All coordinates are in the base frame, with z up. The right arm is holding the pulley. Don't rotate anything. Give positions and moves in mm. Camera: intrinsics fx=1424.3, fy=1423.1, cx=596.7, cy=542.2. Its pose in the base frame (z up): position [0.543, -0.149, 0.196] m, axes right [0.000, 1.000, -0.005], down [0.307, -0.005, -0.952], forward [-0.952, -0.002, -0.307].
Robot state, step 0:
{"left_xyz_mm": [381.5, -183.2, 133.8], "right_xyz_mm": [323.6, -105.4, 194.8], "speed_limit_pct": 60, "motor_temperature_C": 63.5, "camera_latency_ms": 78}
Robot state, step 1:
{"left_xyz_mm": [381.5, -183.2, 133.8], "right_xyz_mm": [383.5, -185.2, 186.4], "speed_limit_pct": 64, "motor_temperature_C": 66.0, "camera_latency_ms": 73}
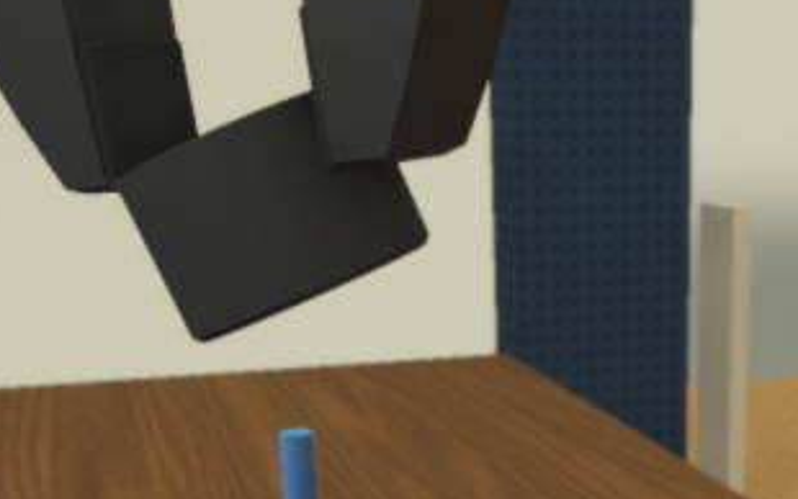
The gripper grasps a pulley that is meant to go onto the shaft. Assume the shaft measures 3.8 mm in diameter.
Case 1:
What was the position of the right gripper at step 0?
[323.6, -105.4, 194.8]
